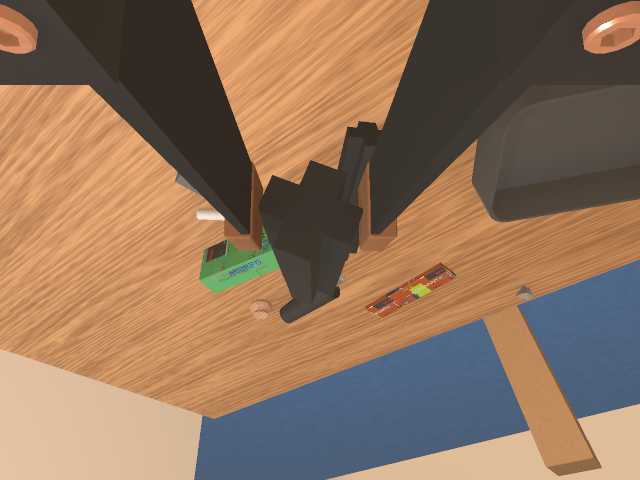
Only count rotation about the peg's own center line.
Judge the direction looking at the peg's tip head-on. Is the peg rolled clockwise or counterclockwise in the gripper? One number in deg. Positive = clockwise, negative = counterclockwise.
-22

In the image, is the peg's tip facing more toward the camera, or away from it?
Away
